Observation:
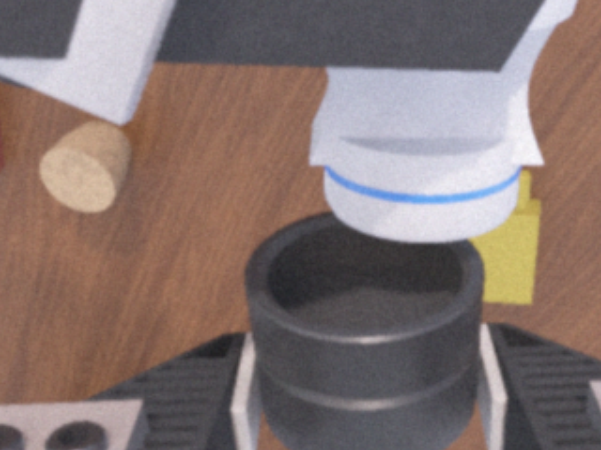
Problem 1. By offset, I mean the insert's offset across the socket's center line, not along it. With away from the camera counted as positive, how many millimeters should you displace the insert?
-7.6 mm

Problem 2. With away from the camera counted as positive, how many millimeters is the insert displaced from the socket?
7.6 mm

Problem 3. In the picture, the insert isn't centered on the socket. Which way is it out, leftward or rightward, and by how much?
Rightward, 7.4 mm

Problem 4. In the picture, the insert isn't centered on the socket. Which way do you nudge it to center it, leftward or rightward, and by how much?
Leftward, 7.4 mm

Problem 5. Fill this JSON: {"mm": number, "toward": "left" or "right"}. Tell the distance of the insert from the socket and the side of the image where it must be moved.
{"mm": 7.4, "toward": "left"}

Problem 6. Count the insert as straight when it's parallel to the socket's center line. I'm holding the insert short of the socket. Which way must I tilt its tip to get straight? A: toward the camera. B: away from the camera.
B
